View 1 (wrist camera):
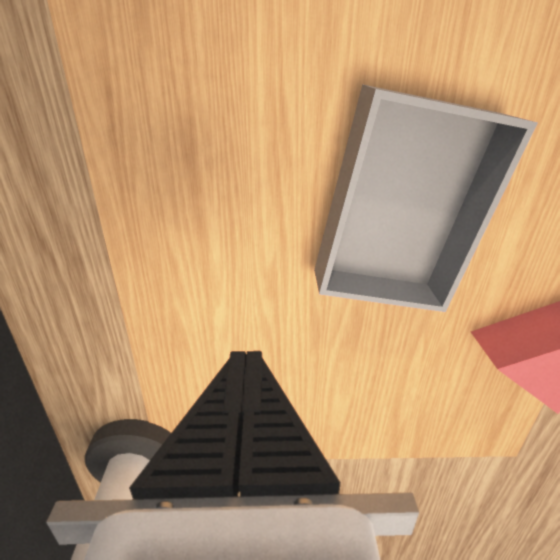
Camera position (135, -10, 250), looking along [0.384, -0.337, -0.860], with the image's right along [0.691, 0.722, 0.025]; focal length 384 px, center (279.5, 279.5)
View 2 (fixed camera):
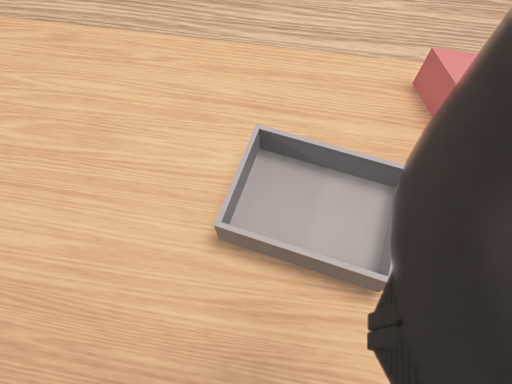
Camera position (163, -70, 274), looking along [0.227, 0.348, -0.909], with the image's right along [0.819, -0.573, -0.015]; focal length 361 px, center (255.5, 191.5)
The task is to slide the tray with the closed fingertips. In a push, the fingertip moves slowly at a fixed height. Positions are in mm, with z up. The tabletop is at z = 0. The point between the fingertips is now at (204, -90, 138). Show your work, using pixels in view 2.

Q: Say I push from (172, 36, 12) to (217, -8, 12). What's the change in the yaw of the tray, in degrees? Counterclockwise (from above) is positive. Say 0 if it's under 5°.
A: Center of mass: (313, 206)
Path: (191, 225) to (272, 237)
Looking along the push, its line passes 30 mm right of the center of mass.
Pushing on the right turns it counterclockwise.
Answer: 16
